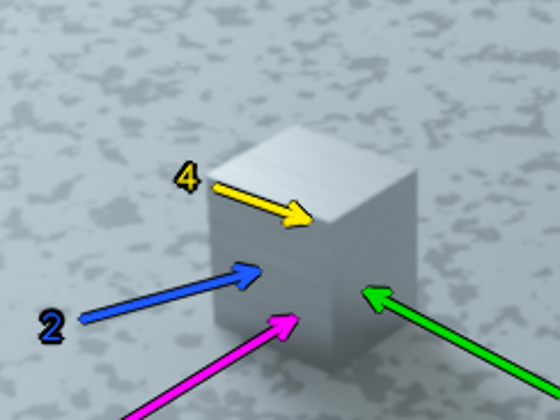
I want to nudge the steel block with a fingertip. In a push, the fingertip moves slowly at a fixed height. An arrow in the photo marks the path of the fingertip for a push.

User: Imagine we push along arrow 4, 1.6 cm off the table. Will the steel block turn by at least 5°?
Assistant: Yes
